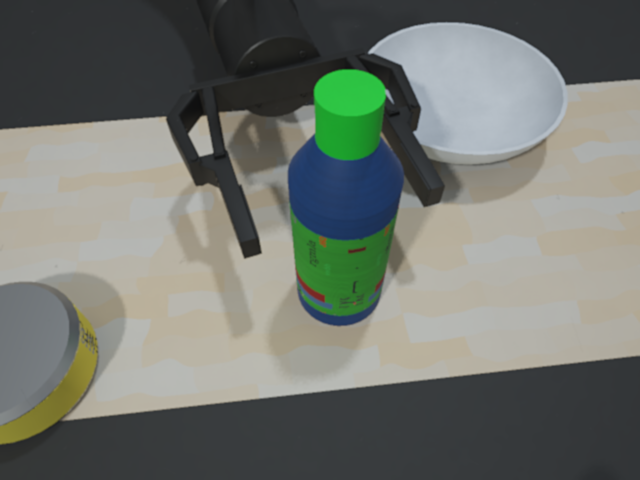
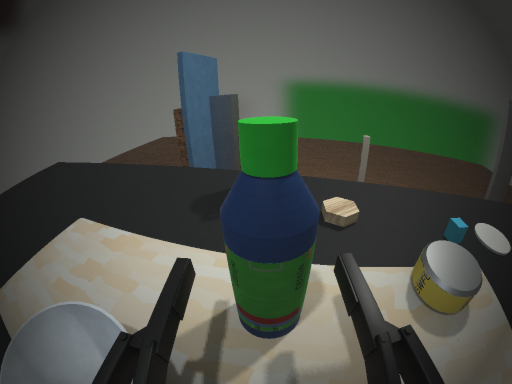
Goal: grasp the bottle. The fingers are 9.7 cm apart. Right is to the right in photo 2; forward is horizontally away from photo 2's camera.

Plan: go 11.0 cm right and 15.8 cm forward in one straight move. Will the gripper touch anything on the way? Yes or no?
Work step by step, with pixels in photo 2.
Path of the gripper's tip: (264, 267) to (340, 173)
Height above the table: 6.5 cm to 6.5 cm
After 4.5 cm, a finger hits the bottle at (228, 254).
Answer: Yes
